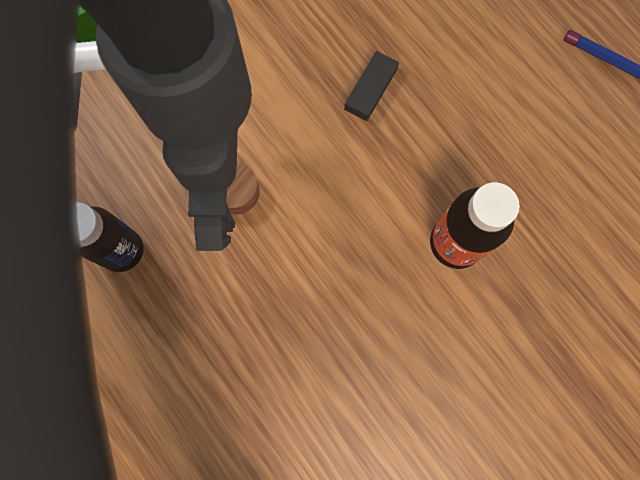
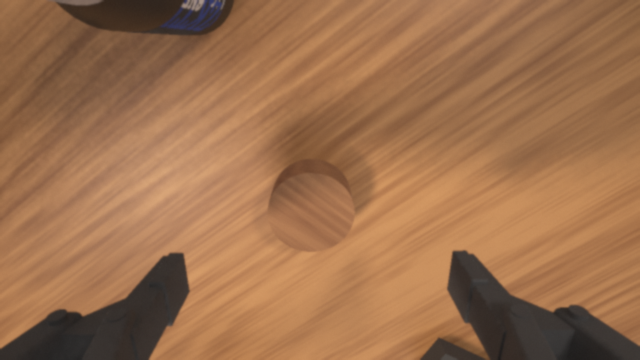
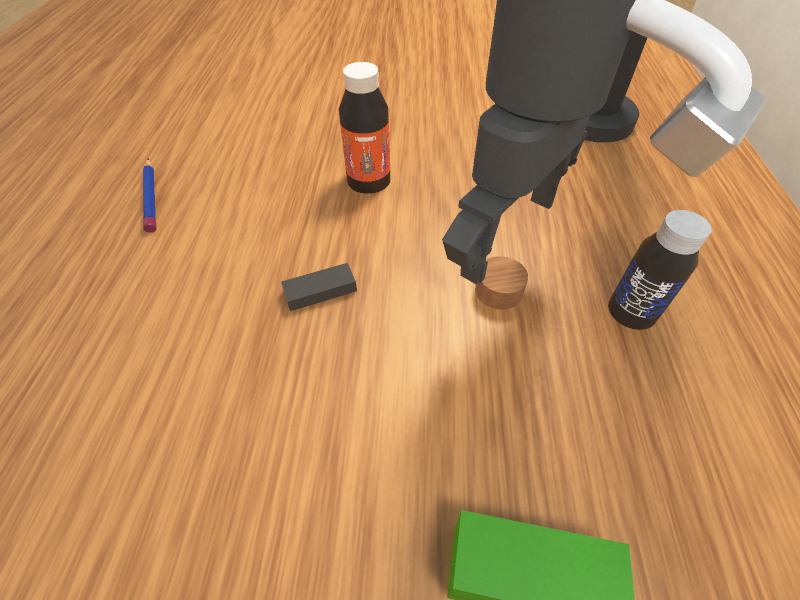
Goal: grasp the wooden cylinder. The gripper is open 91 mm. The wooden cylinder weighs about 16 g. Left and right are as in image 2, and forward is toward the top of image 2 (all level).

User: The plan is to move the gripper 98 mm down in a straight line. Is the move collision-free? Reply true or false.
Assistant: false
